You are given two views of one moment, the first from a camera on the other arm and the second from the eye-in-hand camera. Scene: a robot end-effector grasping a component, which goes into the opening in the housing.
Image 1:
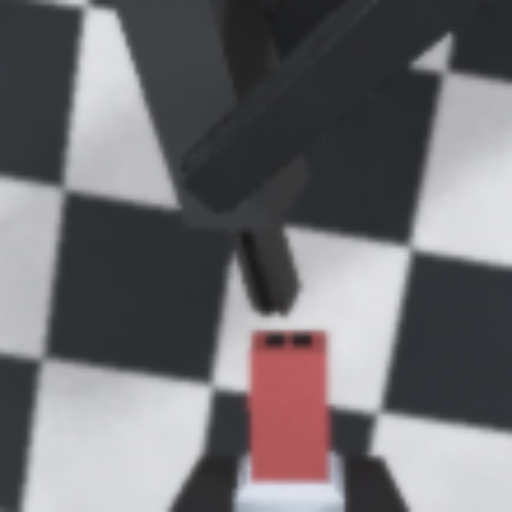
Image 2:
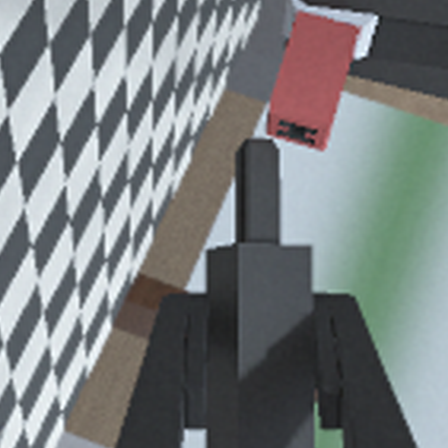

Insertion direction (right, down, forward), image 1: [0.00, 0.92, 0.40]
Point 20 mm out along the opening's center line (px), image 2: (244, 310)
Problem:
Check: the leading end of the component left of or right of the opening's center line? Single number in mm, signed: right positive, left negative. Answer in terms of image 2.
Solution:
-4
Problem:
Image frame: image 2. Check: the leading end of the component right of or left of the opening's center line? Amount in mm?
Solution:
Left, 4 mm
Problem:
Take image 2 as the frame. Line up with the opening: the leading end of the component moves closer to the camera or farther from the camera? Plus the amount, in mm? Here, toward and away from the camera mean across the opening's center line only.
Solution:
Closer, 1 mm
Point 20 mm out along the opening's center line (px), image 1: (286, 114)
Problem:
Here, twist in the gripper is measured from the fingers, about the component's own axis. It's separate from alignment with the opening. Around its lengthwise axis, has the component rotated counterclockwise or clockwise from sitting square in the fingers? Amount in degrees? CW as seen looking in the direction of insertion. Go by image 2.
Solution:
Can't tell exactly from this view: somewhere between 32 degrees clockwise and 4 degrees clockwise. I'd look again from closer, or from another side.
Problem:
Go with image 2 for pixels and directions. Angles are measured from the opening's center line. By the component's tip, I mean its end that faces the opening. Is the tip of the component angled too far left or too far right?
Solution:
Too far left
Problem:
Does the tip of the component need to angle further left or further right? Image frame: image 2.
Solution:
Further right
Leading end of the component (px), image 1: (279, 310)
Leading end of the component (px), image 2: (257, 139)
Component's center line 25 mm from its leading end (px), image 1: (206, 60)
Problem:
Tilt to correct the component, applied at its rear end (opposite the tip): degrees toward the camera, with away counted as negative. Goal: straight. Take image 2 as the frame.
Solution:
12°
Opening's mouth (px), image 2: (296, 132)
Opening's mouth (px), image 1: (289, 339)
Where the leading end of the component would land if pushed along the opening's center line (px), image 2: (261, 126)
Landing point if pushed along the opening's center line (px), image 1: (280, 327)
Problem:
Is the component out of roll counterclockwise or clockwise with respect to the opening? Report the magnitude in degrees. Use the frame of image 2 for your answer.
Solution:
Can't tell exactly from this view: probably between 28 degrees clockwise and 0 degrees. I'd look again from closer, or from another side.
